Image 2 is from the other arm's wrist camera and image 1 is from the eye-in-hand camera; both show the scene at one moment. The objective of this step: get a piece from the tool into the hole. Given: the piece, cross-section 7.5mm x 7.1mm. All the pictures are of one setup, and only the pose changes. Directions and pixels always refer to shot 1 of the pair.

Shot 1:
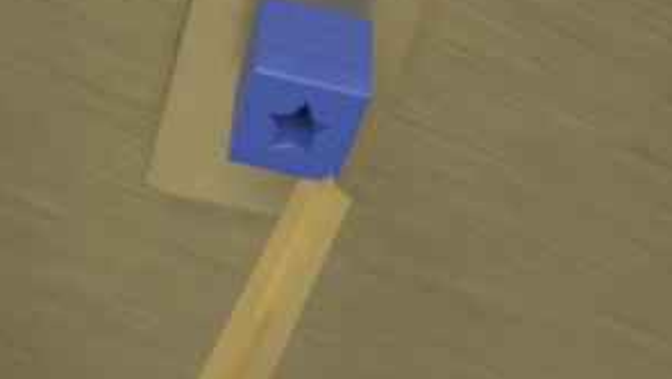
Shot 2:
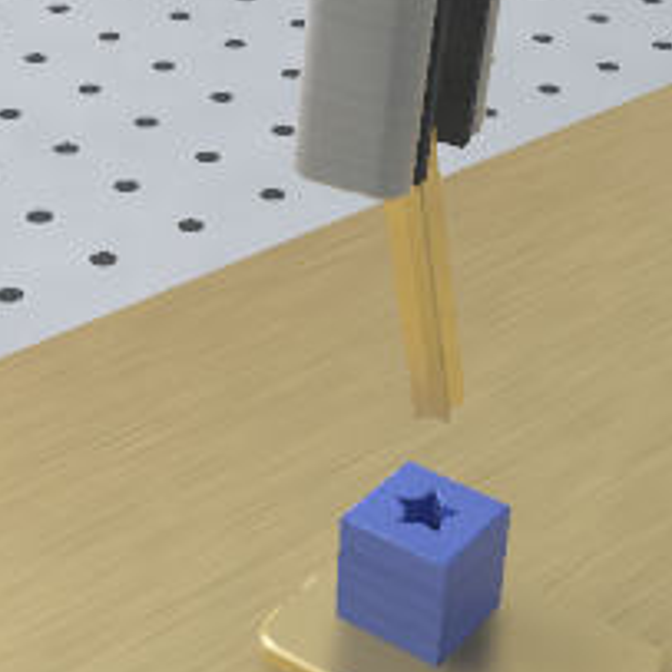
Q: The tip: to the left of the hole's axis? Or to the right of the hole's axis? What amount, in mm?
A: right, 4.2 mm

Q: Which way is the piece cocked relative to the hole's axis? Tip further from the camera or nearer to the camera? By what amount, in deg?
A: further, 4.4°
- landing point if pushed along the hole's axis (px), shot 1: (326, 126)

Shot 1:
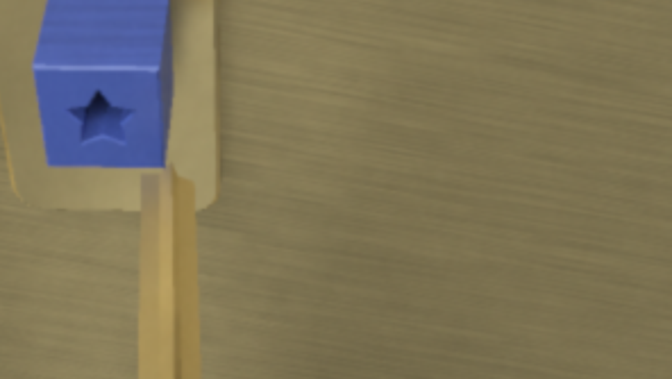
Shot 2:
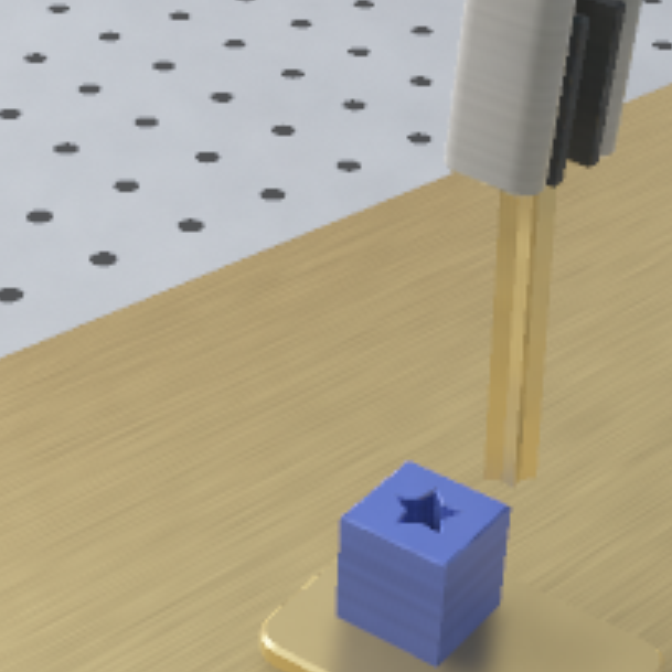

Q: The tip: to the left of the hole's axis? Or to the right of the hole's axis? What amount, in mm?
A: right, 10.1 mm

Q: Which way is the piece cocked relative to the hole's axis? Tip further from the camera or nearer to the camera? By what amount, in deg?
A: further, 5.7°
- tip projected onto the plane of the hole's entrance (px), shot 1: (168, 163)

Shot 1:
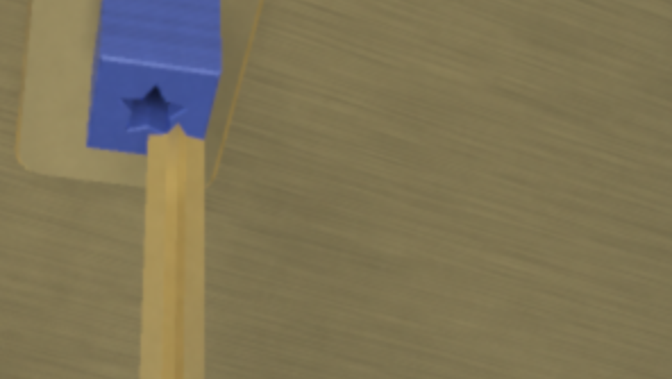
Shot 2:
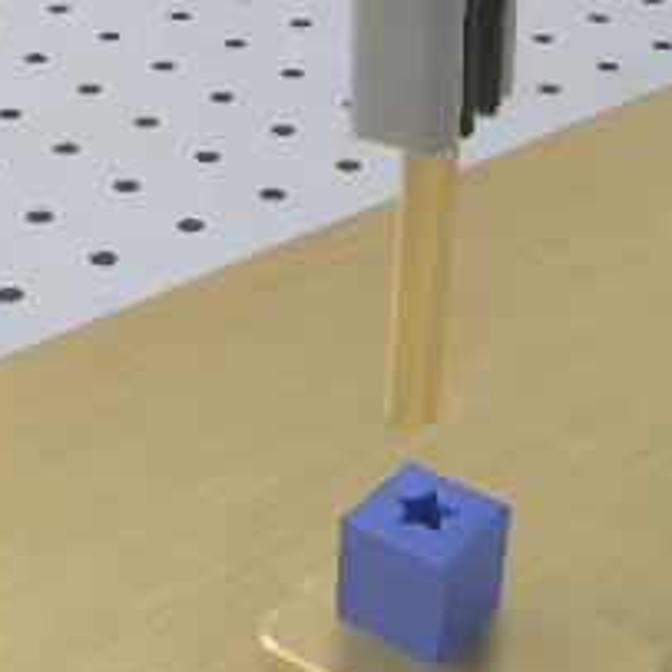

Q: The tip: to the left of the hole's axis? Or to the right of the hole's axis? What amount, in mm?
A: right, 3.4 mm

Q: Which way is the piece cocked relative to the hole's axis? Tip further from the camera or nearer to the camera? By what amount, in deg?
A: further, 0.2°
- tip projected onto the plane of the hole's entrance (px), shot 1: (176, 86)

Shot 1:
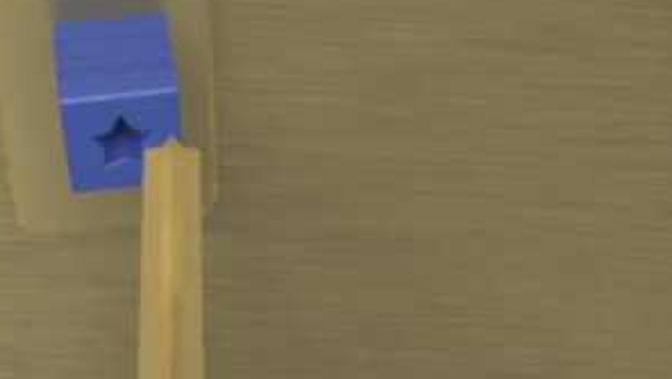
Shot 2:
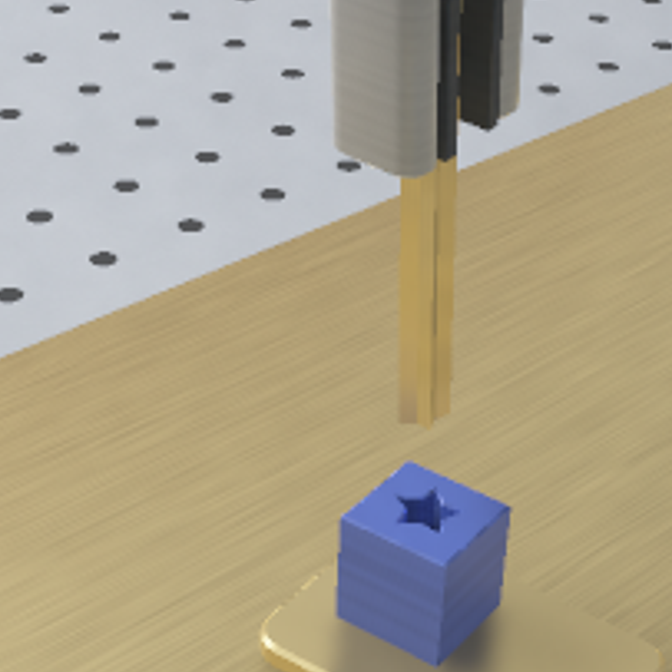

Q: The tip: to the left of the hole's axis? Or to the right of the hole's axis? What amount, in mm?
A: right, 6.5 mm

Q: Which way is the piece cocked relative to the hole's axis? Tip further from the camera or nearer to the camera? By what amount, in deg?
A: nearer, 0.2°
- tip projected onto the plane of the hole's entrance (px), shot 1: (164, 108)

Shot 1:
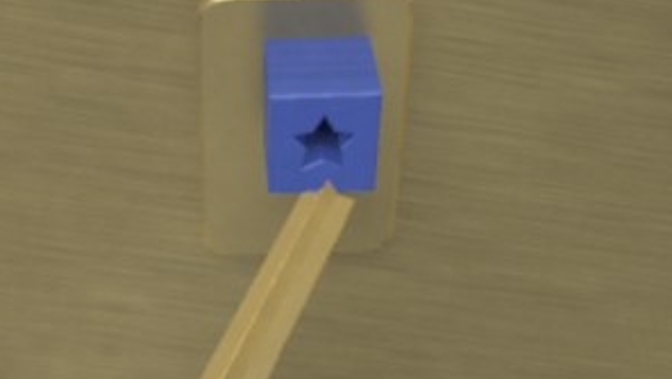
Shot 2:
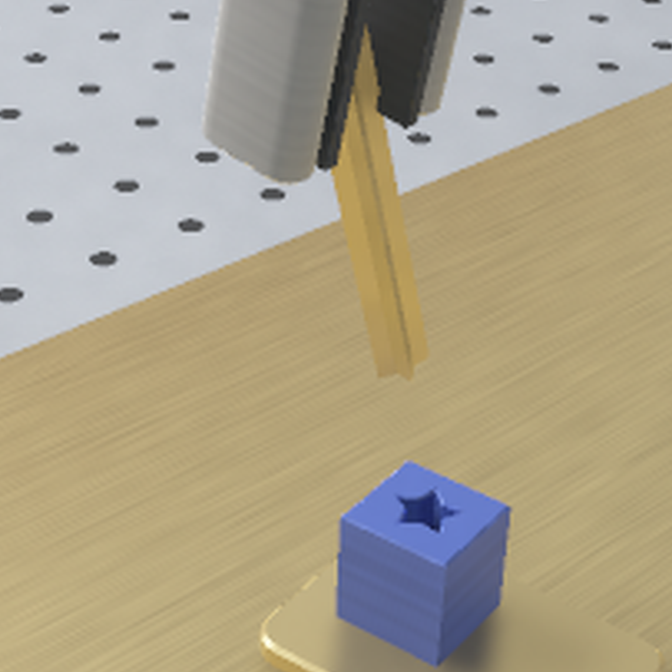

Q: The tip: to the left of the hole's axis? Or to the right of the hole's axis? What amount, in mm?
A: left, 0.5 mm
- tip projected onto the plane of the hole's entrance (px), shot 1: (315, 116)
